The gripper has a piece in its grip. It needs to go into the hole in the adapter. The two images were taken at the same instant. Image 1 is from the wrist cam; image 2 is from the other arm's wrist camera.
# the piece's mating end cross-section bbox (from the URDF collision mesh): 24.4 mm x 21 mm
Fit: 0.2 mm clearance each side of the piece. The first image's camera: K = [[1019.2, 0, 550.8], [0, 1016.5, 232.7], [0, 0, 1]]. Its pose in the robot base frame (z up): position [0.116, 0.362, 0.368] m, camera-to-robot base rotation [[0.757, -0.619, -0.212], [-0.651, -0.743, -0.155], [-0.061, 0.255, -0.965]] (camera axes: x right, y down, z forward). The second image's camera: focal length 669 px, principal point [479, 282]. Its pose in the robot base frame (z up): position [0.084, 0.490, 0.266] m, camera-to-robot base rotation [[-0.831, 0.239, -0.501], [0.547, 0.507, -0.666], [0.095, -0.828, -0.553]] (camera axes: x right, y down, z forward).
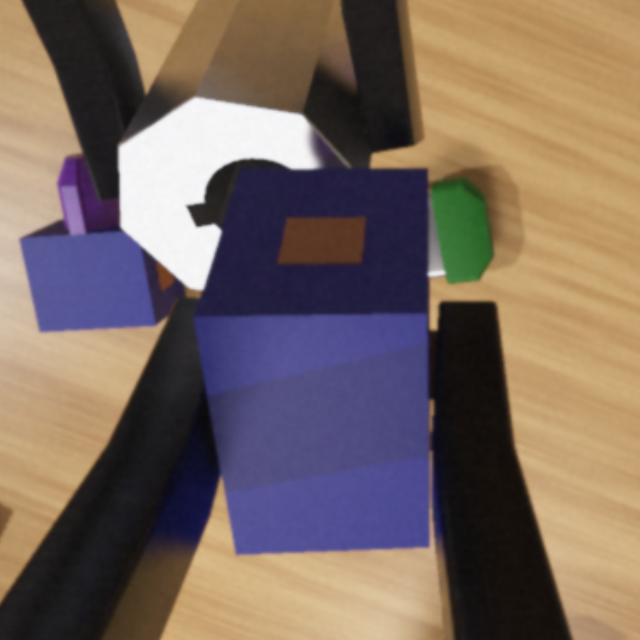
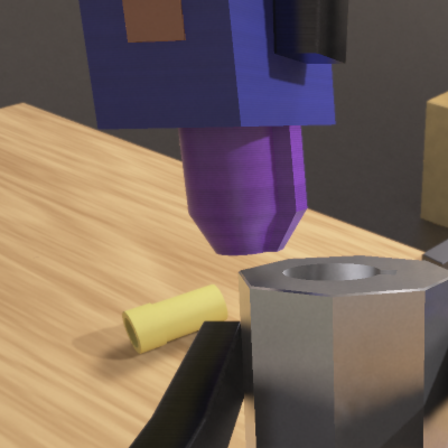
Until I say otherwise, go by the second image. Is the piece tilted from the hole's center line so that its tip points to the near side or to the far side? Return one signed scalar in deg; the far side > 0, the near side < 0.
2
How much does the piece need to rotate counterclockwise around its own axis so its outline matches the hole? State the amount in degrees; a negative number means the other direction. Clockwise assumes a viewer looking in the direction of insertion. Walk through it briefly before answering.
Across its tip, its midline runs from [215, 249] to [275, 250]
Matched to the hole, that would run from [212, 251] to [278, 249]
So it's rolled about 13° clockwise
Answer: 13
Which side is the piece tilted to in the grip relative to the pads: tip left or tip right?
right
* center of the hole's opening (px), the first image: [261, 204]
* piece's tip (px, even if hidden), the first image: [354, 199]
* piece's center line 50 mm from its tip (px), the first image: [331, 382]
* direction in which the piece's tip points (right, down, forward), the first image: [-0.09, -0.56, 0.82]
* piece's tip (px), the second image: [245, 250]
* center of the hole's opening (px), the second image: [332, 271]
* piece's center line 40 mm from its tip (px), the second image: [225, 57]
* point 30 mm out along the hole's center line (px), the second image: [330, 133]
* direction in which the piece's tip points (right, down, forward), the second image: [0.02, 0.97, 0.23]
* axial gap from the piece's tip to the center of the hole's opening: 4.6 mm
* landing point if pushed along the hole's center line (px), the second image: [246, 270]
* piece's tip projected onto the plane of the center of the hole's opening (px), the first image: [356, 185]
